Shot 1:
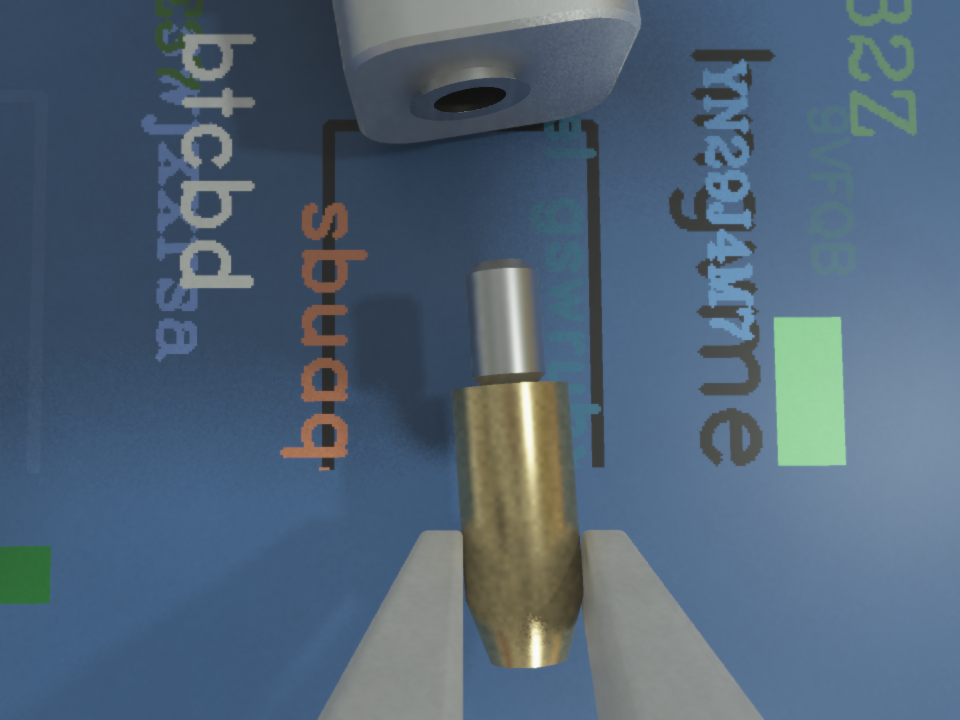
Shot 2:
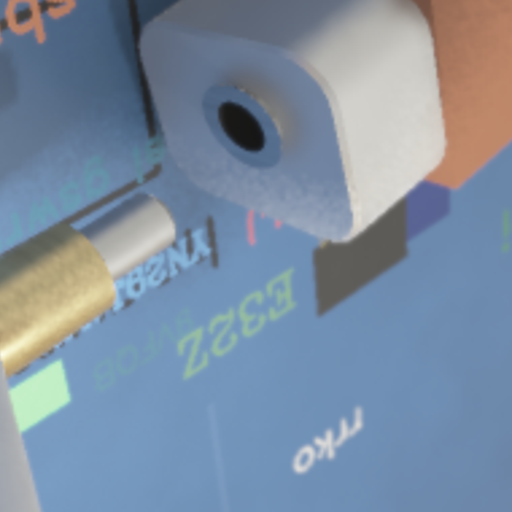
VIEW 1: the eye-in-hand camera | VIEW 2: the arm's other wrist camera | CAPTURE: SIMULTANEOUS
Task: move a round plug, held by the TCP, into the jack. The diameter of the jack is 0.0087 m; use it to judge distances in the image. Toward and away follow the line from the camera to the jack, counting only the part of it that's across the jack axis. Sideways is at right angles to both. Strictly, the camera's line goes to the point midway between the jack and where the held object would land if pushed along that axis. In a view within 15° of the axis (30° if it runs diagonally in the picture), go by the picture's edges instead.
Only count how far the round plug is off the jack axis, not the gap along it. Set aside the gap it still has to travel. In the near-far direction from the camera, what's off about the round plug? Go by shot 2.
It's too near the camera.
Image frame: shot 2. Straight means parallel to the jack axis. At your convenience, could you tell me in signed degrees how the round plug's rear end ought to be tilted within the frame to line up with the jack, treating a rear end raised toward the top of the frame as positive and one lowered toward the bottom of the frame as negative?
-4°
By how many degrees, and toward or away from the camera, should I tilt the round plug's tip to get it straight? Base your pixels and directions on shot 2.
4 degrees, toward the camera.
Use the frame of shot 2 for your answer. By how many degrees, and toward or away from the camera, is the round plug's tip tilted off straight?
4 degrees, away from the camera.
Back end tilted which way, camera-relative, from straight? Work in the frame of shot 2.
Toward the camera.
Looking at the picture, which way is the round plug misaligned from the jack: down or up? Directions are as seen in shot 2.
Down
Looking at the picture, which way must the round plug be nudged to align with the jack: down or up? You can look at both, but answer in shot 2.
Up
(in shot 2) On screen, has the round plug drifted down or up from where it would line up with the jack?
Down
